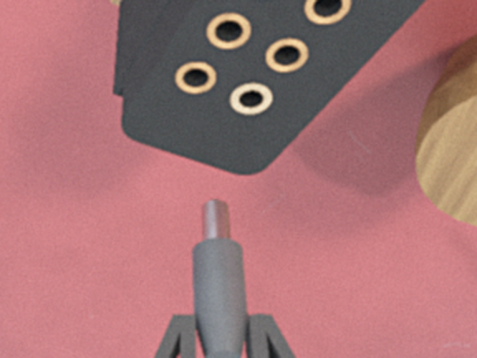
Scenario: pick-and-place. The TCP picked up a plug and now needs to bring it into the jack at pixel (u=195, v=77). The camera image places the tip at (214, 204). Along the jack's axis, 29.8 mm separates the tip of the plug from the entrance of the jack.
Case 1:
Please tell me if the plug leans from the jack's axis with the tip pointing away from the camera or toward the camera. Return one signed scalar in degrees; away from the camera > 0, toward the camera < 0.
-1
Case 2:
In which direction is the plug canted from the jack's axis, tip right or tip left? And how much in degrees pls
0°
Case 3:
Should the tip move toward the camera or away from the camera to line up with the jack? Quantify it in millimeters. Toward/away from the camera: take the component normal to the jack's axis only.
Toward, 6.6 mm
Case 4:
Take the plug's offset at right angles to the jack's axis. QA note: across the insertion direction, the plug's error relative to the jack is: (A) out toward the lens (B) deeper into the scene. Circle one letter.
B
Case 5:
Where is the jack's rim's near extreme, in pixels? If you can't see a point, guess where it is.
(195, 67)
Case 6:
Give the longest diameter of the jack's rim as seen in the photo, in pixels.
27 px
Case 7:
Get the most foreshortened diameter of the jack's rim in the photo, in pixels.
20 px
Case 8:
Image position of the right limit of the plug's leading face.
(224, 204)
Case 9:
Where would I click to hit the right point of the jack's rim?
(209, 77)
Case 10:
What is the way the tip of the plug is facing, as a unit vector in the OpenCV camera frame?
[-0.01, -0.82, 0.58]
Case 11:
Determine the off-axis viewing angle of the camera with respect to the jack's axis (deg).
43°
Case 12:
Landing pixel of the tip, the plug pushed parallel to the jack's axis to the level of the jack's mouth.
(210, 99)
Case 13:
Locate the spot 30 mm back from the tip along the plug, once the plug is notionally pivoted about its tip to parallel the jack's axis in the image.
(220, 342)
